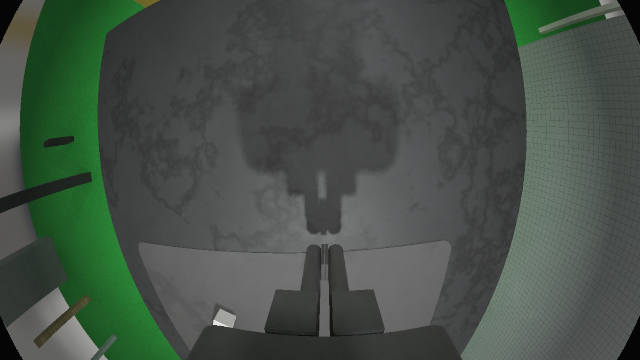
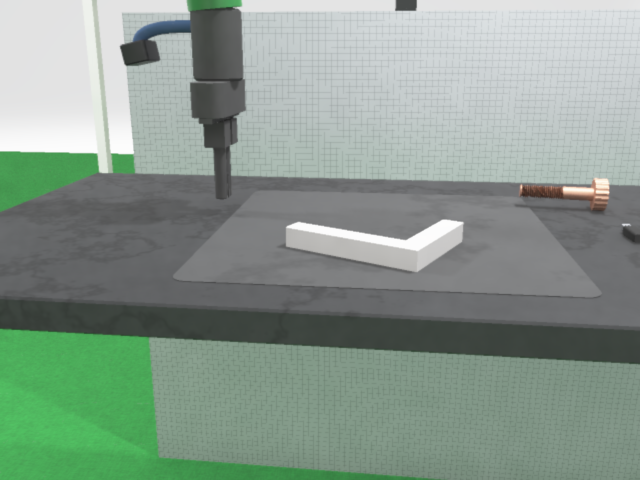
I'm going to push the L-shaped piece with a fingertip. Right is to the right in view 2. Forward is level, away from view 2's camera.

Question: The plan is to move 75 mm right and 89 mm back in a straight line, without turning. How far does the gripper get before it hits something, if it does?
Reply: All the way
